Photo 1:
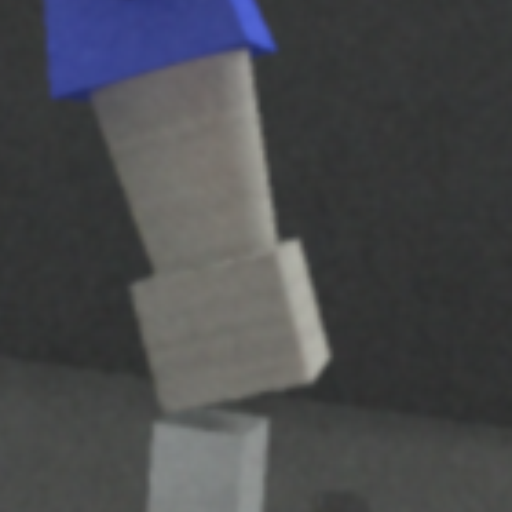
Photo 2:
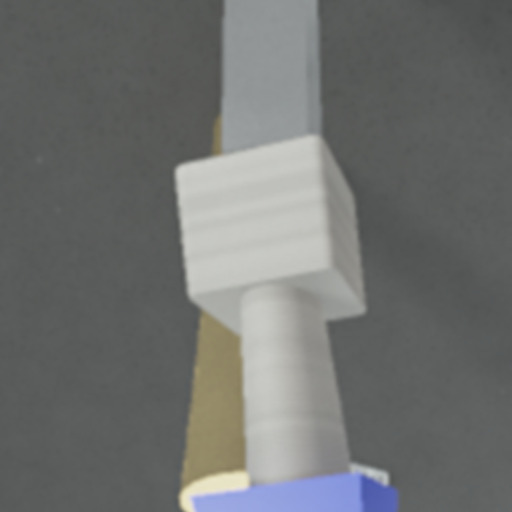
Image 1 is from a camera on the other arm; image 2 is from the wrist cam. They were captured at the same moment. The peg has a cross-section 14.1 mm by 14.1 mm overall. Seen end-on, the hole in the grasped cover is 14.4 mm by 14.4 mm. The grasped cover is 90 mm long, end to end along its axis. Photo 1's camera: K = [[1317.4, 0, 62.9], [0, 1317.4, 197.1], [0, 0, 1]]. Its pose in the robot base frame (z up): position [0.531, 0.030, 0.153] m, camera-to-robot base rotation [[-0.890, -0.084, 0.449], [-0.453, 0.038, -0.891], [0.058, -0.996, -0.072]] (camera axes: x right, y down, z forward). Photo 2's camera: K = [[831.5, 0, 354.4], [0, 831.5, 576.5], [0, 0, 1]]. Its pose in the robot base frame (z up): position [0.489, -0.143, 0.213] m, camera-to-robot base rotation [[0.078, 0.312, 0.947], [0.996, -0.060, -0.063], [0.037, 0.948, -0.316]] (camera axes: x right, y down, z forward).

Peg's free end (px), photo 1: [212, 420]
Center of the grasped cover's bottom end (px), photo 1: [248, 384]
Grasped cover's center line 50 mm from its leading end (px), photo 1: [166, 68]
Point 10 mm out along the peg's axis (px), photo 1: [216, 356]
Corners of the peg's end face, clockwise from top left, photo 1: [153, 422], [183, 405], [268, 418], [243, 436]
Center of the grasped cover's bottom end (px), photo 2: [269, 184]
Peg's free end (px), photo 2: [274, 178]
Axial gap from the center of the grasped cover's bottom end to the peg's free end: 6.4 mm
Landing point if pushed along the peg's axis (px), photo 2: [269, 152]
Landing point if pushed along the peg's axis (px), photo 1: [245, 426]
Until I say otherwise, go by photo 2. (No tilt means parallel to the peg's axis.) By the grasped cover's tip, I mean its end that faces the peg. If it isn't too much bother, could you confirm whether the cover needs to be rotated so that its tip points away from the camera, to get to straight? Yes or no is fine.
Yes
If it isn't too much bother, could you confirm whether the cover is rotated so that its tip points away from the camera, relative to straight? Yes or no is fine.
No
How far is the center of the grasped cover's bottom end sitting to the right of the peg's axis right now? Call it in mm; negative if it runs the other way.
-0.8
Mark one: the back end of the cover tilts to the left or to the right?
right
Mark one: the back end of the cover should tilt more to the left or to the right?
left
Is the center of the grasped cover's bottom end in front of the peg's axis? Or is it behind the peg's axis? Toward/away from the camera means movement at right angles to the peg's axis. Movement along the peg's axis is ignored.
In front
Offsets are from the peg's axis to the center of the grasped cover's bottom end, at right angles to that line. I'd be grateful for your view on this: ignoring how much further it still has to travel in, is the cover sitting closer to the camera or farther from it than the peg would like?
closer
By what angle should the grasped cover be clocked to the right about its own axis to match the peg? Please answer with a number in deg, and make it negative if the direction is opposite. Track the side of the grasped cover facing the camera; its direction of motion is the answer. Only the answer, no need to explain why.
6
